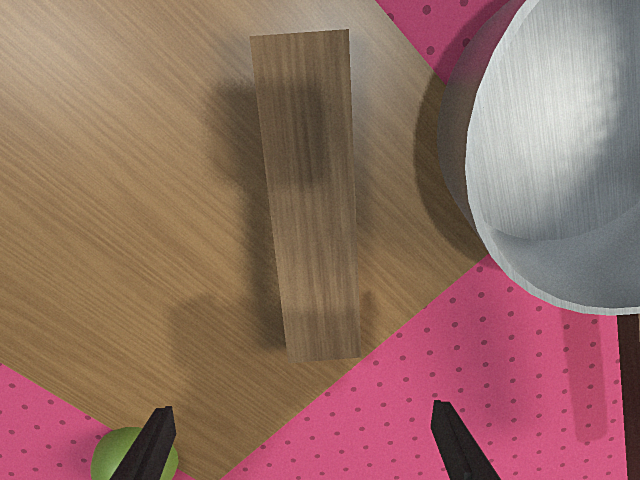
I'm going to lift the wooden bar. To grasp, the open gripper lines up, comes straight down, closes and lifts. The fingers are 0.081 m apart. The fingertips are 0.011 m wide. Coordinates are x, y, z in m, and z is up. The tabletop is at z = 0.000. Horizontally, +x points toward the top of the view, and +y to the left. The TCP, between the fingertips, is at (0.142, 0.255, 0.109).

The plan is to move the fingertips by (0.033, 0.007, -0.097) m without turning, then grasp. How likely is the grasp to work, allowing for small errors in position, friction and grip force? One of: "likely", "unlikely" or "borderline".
borderline

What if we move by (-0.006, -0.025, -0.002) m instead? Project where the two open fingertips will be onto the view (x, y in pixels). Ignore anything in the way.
(255, 426) and (502, 420)

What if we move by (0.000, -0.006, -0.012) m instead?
(202, 391) and (437, 386)
